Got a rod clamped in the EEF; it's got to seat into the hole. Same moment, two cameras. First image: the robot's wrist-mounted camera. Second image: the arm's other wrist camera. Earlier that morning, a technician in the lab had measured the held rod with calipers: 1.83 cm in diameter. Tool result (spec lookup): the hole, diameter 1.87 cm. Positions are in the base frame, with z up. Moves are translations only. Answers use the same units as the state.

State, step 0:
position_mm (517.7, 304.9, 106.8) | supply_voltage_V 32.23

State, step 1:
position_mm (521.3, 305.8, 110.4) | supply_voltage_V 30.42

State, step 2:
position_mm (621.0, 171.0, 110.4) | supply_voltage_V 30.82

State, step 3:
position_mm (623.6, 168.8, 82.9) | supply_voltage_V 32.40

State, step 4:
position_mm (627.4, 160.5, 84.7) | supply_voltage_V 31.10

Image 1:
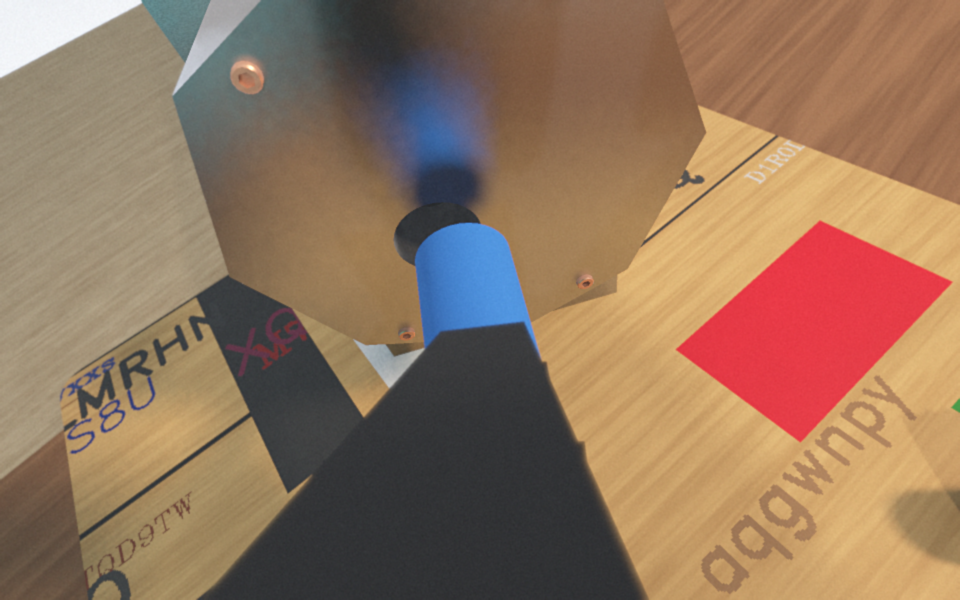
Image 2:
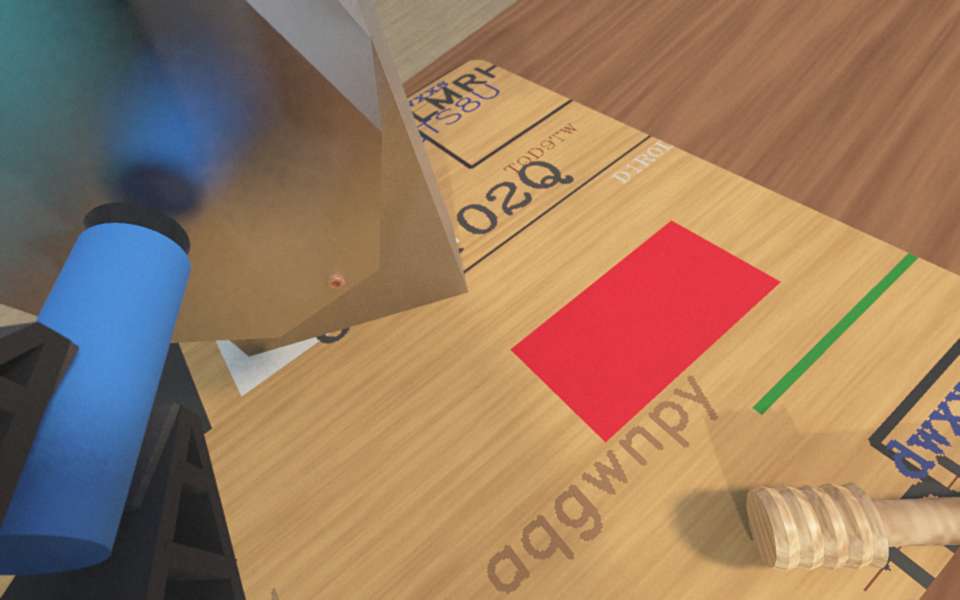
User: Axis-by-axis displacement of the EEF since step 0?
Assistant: (109.7, -144.4, -22.1)
